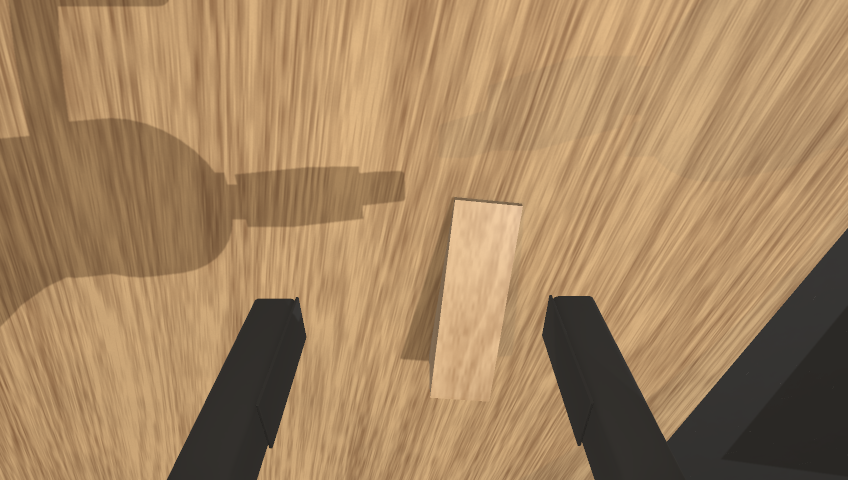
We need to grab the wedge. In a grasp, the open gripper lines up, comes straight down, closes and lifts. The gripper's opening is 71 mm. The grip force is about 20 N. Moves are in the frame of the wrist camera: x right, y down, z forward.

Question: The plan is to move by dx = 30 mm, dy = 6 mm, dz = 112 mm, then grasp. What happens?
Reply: It's held firmly, and lifts cleanly.

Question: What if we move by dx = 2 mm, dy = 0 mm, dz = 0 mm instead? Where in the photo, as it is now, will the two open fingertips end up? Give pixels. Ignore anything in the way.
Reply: [310, 317] and [553, 315]

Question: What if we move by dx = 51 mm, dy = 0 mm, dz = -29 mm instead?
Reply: [492, 340] and [805, 337]
